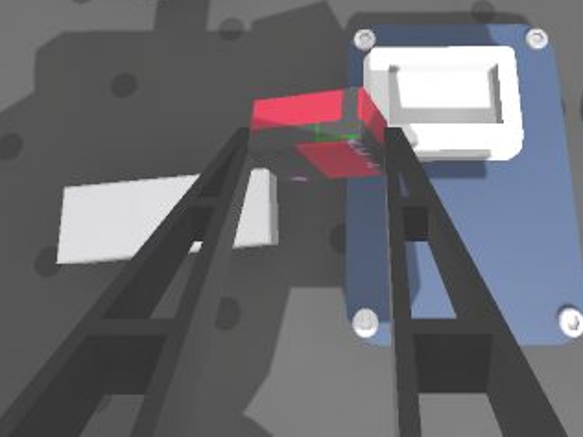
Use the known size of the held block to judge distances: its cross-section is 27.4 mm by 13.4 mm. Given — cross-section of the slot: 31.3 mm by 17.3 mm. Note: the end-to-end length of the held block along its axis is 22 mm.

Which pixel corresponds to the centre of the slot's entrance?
(444, 92)
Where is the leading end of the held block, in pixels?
(336, 153)
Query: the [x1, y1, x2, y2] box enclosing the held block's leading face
[287, 125, 386, 180]
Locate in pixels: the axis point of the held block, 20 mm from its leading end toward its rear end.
(306, 121)
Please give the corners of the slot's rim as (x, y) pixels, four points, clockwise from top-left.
(388, 63), (497, 63), (503, 123), (389, 124)
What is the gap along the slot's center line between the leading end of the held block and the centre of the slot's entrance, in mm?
8.9 mm
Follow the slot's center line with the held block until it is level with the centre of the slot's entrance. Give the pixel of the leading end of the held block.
(338, 158)
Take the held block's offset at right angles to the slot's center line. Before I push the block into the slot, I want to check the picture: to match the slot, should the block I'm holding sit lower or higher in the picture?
higher
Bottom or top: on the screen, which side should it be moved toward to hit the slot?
top
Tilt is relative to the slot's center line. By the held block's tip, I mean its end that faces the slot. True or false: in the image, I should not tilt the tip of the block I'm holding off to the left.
False
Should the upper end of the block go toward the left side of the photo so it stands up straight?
No
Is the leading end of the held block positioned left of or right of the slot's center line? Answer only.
left
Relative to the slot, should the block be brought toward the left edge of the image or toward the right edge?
It should be brought toward the right edge.
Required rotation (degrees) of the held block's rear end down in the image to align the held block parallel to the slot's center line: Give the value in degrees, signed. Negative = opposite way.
12
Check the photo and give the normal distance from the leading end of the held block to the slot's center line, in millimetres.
34.5 mm
